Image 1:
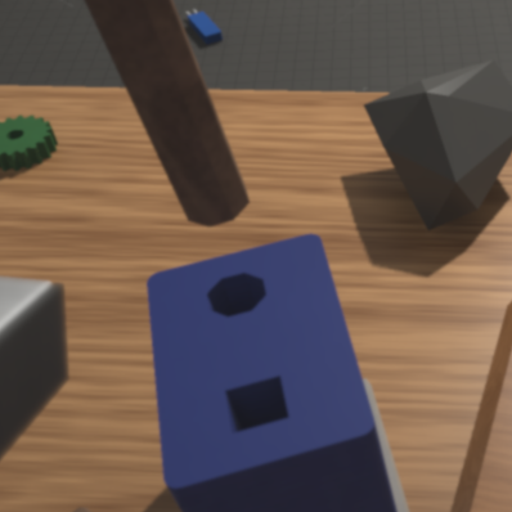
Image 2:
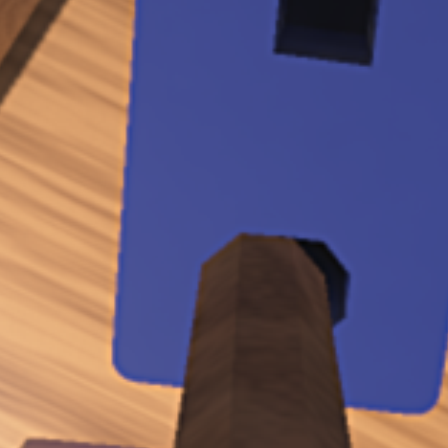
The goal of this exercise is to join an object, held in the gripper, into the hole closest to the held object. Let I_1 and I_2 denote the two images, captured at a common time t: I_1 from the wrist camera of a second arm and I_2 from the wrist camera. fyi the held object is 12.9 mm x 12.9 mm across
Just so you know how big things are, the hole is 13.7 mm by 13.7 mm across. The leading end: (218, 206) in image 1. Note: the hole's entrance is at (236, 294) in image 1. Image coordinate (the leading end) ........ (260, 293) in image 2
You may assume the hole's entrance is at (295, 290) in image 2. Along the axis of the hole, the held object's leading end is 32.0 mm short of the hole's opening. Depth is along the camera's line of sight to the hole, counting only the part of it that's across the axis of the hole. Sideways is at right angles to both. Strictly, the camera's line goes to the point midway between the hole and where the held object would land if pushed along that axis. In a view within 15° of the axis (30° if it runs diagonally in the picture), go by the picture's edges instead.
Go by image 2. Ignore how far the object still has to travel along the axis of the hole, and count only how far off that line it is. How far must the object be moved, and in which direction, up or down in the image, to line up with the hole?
8 mm down
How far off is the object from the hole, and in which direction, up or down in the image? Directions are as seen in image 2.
8 mm up
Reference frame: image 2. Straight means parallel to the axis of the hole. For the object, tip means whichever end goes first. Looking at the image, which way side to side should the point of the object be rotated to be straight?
Right
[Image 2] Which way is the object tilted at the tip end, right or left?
Left
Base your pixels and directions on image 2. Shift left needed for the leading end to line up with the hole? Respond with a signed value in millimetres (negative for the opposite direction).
-3
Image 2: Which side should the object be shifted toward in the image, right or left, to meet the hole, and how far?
Right, 3 mm
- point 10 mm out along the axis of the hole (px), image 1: (225, 263)
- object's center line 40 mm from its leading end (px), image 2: (261, 419)
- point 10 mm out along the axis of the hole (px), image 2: (293, 311)
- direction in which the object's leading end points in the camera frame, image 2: [-0.08, -0.38, 0.92]
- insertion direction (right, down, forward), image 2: [-0.03, -0.39, 0.92]
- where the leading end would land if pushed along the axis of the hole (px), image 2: (273, 226)
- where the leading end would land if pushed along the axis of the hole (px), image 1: (256, 312)
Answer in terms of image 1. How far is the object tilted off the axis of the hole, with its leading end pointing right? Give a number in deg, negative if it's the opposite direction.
+2.9
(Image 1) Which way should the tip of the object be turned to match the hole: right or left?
Left
